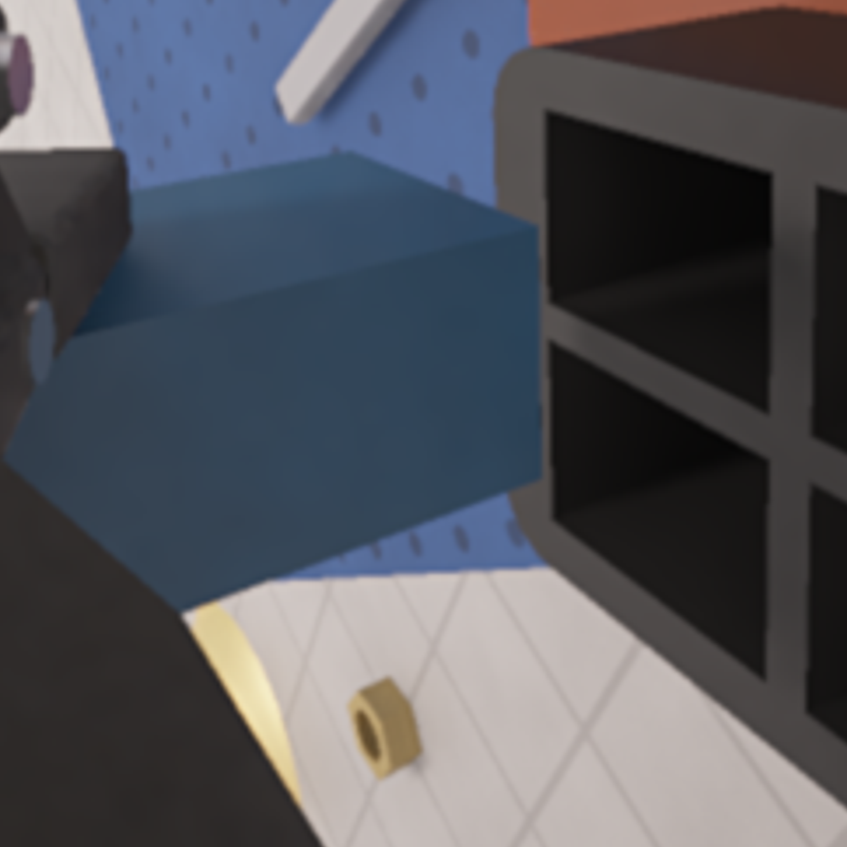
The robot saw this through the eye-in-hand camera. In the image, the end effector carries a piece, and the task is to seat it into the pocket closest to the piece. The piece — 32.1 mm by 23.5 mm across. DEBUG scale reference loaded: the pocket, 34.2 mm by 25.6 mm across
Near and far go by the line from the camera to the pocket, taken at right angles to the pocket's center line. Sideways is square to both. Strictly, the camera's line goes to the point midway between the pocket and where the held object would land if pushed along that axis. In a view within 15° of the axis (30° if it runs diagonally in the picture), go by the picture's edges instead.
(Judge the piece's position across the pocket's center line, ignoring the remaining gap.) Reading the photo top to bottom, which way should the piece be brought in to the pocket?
Toward the bottom
